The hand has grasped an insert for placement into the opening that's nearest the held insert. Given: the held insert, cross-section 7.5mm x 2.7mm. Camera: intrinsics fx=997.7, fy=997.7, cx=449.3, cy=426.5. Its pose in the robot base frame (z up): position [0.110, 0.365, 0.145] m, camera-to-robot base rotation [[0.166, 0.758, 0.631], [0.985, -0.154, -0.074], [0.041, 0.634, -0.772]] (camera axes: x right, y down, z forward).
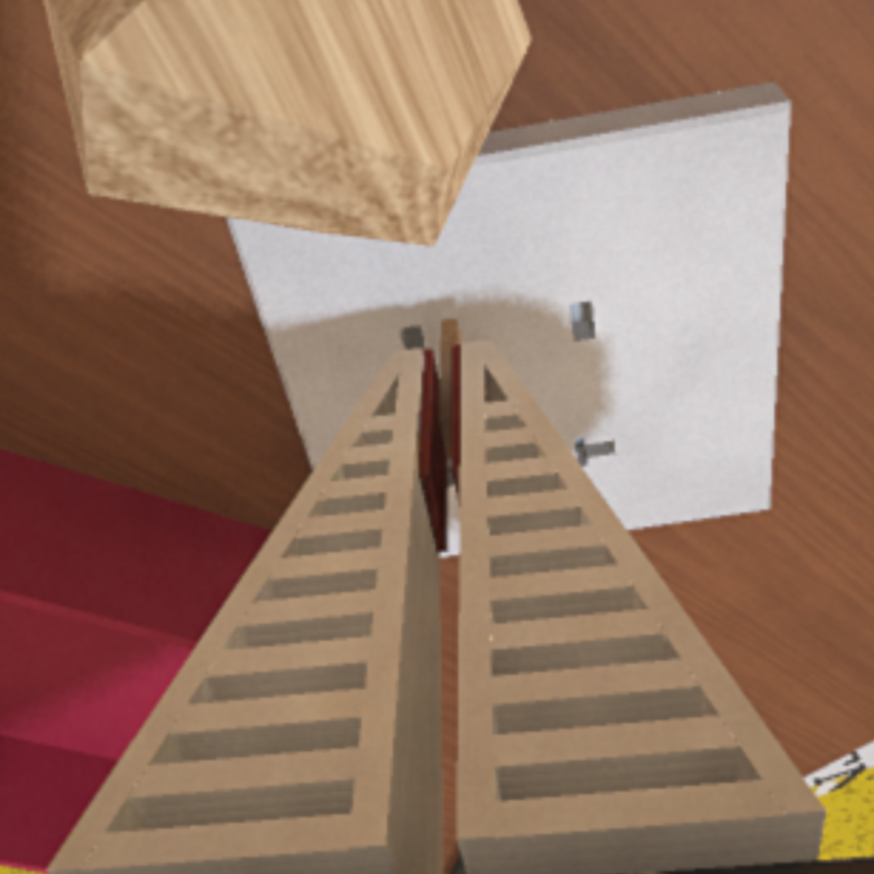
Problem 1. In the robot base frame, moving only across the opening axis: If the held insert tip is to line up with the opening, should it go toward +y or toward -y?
-y

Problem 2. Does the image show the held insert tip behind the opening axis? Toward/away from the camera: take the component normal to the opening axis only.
No

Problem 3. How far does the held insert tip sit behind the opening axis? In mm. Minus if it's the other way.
-1.9

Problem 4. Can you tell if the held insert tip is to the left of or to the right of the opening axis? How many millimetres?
6.2 mm right

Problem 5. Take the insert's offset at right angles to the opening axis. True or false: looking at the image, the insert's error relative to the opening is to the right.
True

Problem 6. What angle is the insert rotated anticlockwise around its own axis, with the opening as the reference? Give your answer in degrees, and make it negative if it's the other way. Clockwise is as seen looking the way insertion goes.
-0.8

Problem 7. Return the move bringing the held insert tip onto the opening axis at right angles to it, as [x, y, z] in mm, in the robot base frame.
[1.0, -6.4, 0.0]

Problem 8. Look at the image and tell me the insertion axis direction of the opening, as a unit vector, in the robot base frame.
[0.00, 0.00, -1.00]

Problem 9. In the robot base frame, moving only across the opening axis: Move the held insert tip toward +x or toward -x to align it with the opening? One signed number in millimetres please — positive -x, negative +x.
-1.0
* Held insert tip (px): (452, 338)
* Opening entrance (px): (415, 348)
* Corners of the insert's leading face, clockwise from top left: (440, 320), (457, 318), (463, 355), (447, 357)
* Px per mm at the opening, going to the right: 6.0
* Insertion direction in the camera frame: [-0.04, -0.63, 0.77]
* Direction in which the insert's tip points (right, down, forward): [0.00, -0.64, 0.77]

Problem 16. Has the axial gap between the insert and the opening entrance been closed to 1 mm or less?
Yes
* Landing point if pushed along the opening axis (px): (452, 337)
